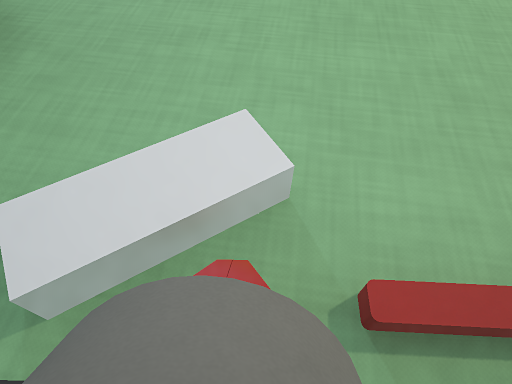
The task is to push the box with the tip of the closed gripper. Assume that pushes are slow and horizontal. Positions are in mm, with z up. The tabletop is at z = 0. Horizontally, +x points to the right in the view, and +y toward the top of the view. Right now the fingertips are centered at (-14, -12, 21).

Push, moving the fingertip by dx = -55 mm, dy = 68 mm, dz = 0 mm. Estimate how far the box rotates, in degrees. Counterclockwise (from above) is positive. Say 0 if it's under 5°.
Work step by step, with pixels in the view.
The push goes from (232, 264) to (144, 155).
In the view, it goes mostly up.
The center of mass is at (158, 201). Projected to the push's height, it's at (156, 195).
The push's line passes right of the center of mass.
Pushing up, right of the center of mass, turns it counterclockwise.
Answer: 26
